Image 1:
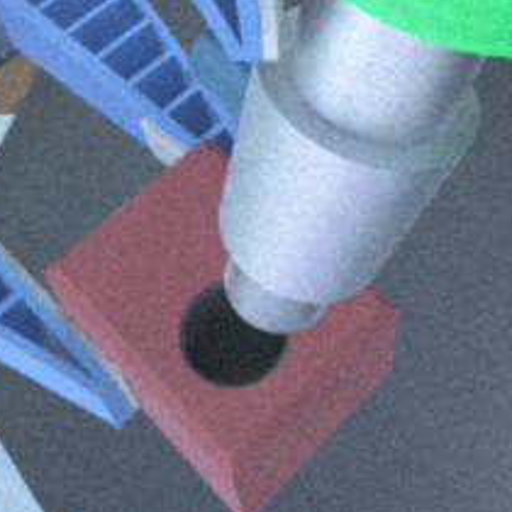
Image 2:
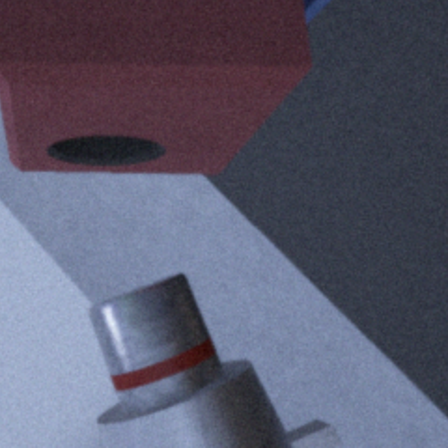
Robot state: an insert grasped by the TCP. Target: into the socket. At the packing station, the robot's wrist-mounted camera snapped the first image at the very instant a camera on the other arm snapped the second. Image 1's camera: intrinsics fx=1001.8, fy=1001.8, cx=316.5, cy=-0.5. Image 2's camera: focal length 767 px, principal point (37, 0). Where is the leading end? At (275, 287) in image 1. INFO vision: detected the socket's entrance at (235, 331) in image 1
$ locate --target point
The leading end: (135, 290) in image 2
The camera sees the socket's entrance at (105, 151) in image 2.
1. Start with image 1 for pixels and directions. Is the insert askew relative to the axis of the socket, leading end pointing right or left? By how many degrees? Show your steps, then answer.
Leading end at (275, 287)
30 mm back along its center line: (353, 115)
If it were straight, that would be at (260, 158)
The difference has a component of 102.1 px right
At about 10.2 px/mm, that's 102.1 / 10.2 = 10.0 mm
Its tail end leans asin(10.0 / 30) = 19° that way, so its leading end points left
Answer: left, 19°

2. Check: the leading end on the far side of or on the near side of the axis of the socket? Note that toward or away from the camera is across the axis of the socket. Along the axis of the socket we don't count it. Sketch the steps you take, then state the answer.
Image 1: leading end at (275, 287), socket at (235, 331)
Image 2: leading end at (135, 290), socket at (105, 151)
Let g be the gap along the axis, d the offset away from image 1's camera, and s the offset to the right in image 1
s ≈ 5.7 mm
In image 1 it looks 3.7 mm out along the axis: 0.37 g + 0.93 d - 0.05 s = 3.7
In image 2 it looks 16.4 mm out along the axis: 0.97 g - 0.2 d + 0.16 s = 16.4
Solving: g = 15.6 mm, d = -1.9 mm
Answer: near side

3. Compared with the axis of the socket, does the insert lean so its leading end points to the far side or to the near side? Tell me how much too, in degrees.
near side, 9°

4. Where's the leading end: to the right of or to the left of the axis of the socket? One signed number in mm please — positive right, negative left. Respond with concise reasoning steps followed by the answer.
Leading end at (275, 287), socket at (235, 331)
Gap along the axis ≈ 15.6 mm
Pushed straight in, it lands at (280, 337)
Its miss has a component of 44.0 px right
Scale that way ≈ 7.7 px/mm
Offset = 44.0 / 7.7 = 5.7 mm
Answer: 5.7

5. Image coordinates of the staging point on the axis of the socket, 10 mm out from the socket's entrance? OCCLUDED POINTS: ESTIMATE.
(229, 300)

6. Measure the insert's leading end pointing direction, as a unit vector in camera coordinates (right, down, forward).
[-0.29, 0.75, 0.60]

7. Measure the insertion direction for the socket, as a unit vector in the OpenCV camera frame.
[0.01, 0.63, 0.77]

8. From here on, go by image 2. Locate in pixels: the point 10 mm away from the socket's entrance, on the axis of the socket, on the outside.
(107, 235)

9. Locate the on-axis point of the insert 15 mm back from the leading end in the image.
(185, 422)

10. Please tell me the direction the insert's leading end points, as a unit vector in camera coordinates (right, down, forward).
[-0.34, -0.88, 0.34]

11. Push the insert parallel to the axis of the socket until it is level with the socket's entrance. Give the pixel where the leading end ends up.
(131, 161)
